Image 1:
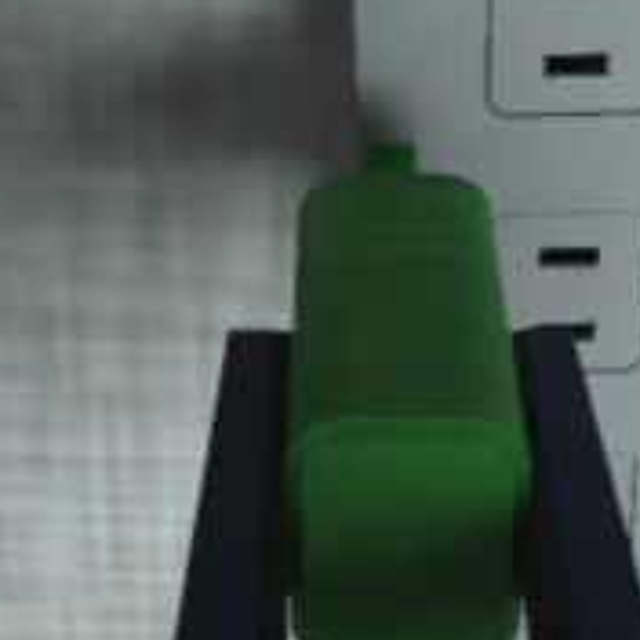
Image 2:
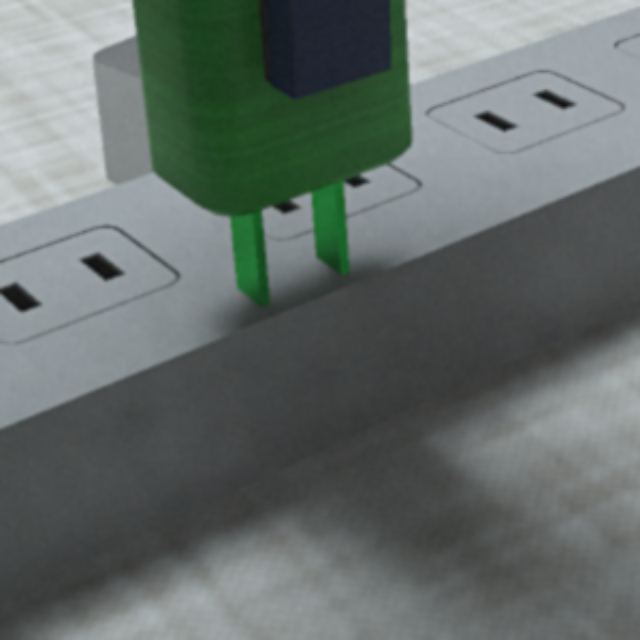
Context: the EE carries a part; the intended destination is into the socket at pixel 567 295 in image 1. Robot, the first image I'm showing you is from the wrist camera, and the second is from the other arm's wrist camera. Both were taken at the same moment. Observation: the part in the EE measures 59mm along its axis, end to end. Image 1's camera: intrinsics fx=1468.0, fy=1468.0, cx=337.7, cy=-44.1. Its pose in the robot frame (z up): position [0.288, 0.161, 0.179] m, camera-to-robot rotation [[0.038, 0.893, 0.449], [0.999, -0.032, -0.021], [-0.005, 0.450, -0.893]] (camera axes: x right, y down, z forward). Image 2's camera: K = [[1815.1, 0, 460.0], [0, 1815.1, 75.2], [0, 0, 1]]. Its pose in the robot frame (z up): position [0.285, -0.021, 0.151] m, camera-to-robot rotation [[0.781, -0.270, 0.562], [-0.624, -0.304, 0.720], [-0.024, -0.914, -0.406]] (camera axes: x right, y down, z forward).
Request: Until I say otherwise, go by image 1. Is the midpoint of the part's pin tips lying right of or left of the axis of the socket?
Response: Left
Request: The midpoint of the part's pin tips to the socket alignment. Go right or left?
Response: Right
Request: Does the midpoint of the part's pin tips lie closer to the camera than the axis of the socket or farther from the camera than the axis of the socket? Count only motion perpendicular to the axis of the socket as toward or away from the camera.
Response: Closer
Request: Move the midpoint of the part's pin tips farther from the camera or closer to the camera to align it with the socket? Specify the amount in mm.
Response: Farther, 21.5 mm
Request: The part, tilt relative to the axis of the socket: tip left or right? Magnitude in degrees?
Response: Left, 0.1 degrees
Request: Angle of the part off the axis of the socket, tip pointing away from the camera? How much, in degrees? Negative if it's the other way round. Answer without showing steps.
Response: +0.7
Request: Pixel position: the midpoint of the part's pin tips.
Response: [389, 189]
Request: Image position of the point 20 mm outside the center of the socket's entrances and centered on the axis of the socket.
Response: [589, 403]
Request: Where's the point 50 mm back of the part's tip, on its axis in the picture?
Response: [403, 490]
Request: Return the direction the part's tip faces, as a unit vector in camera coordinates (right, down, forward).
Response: [0.00, -0.44, 0.90]
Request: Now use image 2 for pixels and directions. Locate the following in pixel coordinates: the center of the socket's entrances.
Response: [313, 188]
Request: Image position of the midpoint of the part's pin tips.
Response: [293, 282]
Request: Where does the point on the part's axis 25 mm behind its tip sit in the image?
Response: [280, 116]
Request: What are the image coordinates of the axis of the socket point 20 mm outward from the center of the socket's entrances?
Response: [305, 67]
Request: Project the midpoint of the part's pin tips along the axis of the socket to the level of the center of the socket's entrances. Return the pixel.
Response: [294, 291]
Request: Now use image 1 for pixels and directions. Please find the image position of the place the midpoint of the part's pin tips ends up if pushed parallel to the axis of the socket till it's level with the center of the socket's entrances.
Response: [389, 183]
